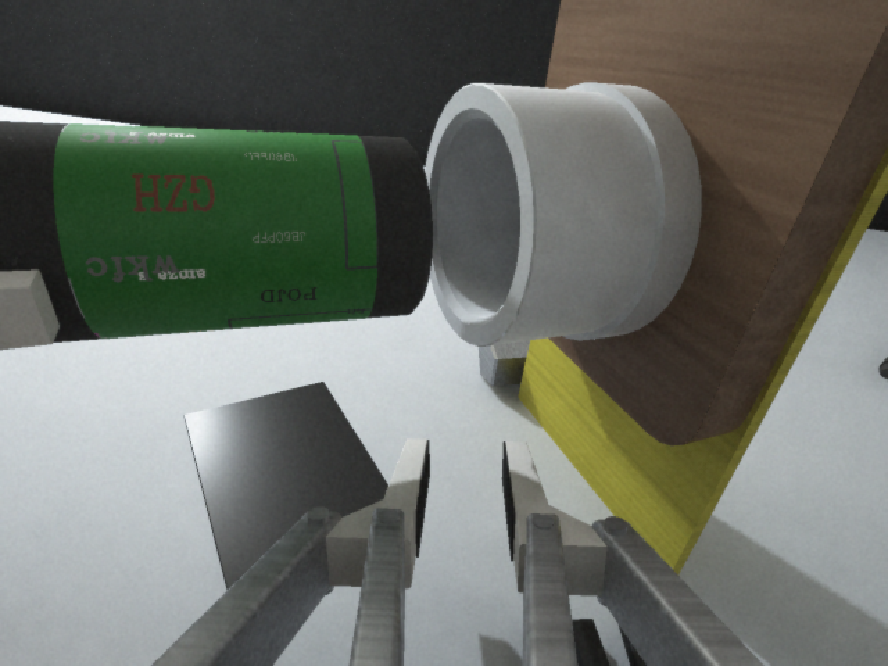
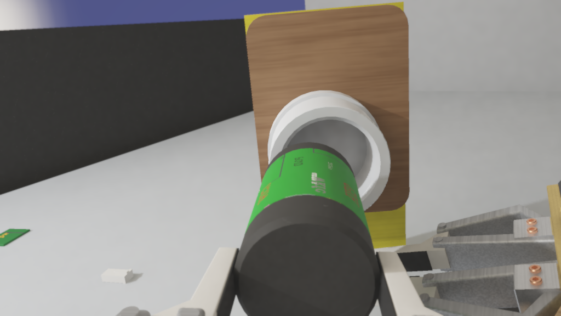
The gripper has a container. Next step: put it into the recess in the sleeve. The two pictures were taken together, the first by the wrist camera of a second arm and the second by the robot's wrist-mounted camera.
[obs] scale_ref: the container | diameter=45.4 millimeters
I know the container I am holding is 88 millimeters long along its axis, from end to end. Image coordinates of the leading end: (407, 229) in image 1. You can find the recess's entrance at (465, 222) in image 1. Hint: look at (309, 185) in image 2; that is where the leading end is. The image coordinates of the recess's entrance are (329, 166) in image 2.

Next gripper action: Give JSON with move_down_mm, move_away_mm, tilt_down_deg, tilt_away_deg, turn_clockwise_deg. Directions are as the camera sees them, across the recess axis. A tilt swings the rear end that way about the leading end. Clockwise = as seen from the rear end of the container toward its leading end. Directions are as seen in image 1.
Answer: {"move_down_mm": -1.2, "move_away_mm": -12.6, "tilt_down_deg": 1, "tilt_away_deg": -3, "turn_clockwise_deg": 0}
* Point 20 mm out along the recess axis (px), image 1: (388, 225)
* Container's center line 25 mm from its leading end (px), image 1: (310, 231)
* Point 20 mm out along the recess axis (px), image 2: (333, 179)
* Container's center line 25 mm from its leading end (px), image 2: (308, 205)
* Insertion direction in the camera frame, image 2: [0.01, -0.28, 0.96]
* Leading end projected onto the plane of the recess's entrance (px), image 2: (308, 178)
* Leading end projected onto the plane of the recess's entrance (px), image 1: (446, 227)
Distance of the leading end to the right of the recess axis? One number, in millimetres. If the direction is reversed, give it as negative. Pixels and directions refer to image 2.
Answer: -12.0
